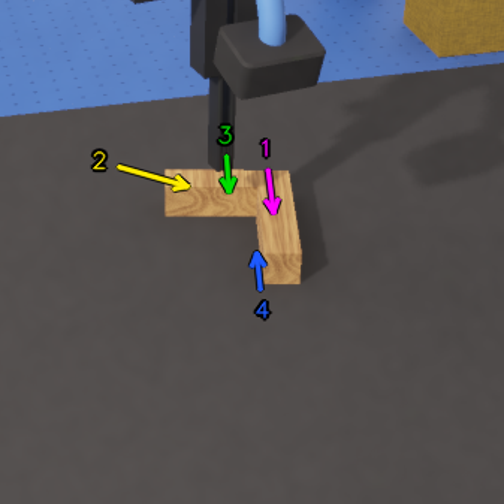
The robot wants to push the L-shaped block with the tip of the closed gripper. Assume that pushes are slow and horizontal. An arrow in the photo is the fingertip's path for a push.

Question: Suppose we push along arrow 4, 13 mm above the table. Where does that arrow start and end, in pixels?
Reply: From (260, 289) to (256, 253)

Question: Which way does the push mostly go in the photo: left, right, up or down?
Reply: up

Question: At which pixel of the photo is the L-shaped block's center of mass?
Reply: (250, 212)

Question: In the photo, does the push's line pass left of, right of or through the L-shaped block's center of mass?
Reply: Through it

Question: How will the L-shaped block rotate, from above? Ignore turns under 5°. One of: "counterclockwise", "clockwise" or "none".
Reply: none
